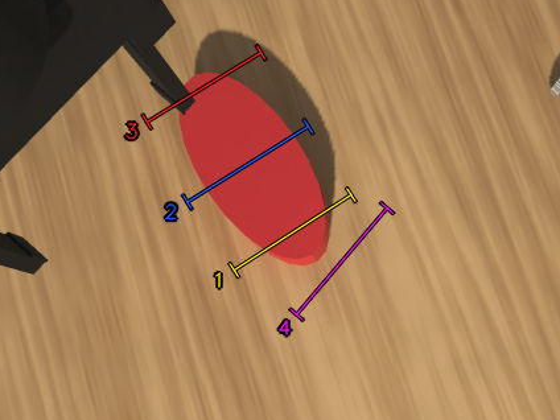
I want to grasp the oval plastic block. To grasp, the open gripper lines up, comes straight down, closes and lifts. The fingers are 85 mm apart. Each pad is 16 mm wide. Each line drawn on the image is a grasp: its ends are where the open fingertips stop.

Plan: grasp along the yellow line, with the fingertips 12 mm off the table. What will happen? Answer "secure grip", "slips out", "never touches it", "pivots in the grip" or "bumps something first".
secure grip
